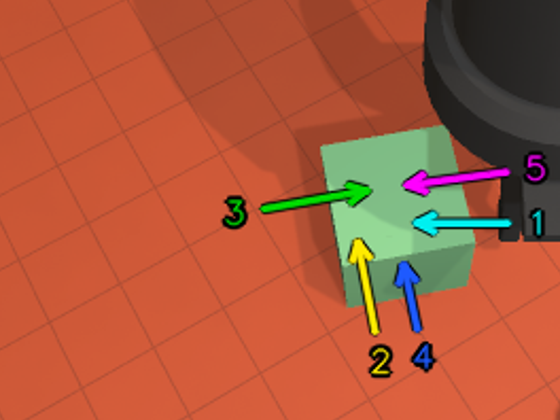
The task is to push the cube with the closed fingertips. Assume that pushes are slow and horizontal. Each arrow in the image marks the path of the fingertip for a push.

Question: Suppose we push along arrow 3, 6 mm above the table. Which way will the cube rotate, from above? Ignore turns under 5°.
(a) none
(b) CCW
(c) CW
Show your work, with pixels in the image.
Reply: The push goes from (263, 208) to (366, 190).
In the image, it goes mostly right.
The center of mass is at (395, 218). Projected to the push's height, it's at (395, 235).
The push's line passes above the center of mass.
Pushing right, above the center of mass, turns it clockwise.
Answer: c
